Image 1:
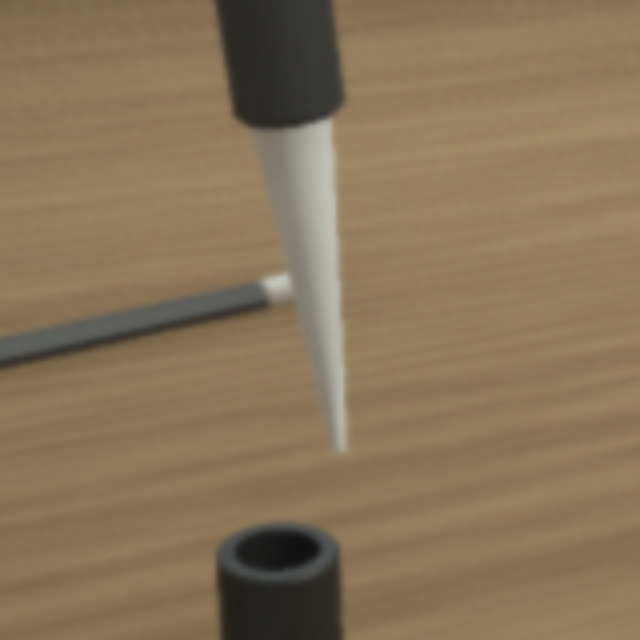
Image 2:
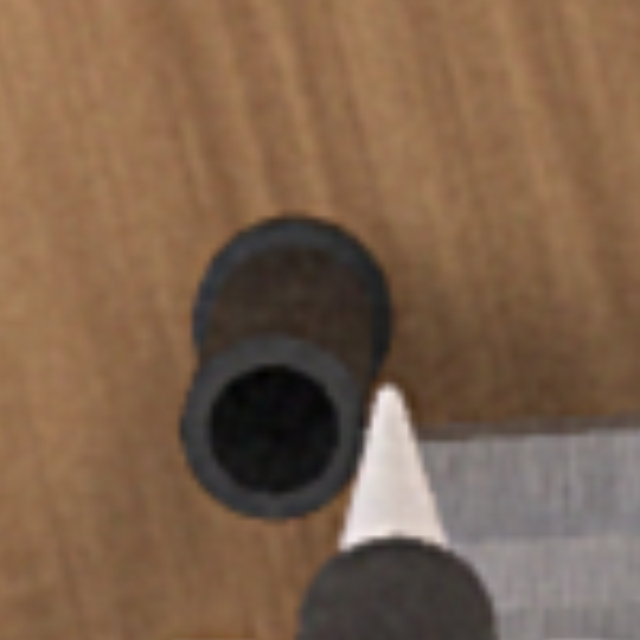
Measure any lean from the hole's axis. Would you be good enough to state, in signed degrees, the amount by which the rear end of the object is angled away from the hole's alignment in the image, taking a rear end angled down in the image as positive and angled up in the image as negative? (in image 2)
+6°
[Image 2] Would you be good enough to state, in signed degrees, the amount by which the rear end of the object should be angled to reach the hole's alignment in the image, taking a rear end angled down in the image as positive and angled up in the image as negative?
-6°
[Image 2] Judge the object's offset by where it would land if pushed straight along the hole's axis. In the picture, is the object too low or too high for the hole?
It's too high in the picture.
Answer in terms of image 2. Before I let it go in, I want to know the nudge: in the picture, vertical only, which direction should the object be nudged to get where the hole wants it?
Down
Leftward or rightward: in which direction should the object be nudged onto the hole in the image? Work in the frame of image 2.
Leftward
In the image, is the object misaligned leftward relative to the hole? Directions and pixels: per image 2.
No
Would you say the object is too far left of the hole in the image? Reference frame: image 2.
No
